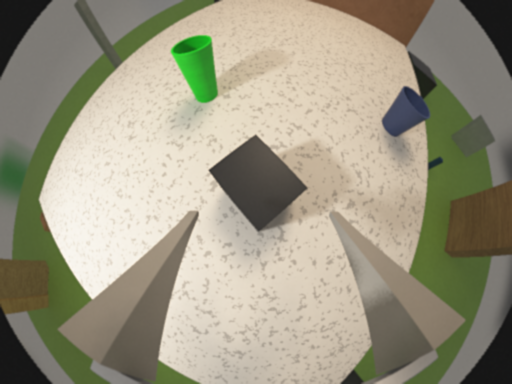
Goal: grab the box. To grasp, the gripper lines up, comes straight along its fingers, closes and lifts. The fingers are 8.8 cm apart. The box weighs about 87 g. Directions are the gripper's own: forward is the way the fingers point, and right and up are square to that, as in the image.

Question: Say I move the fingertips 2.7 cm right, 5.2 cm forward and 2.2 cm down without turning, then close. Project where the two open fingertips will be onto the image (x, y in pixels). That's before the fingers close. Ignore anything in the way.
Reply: [244, 202] and [330, 202]

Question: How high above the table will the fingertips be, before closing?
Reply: 6.4 cm

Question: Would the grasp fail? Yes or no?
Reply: Yes
